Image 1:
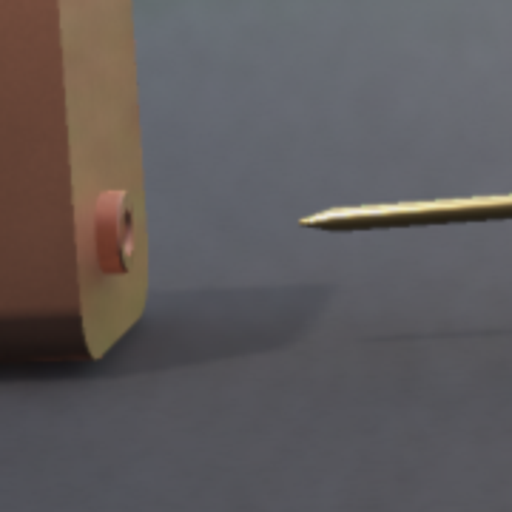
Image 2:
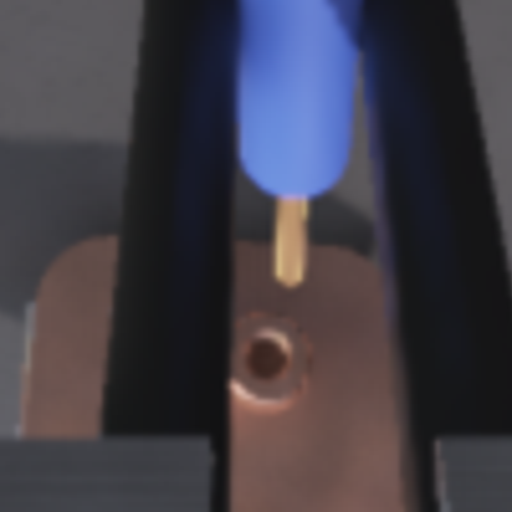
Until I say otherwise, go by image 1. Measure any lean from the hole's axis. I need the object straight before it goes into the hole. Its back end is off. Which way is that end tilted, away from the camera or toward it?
Away from the camera.
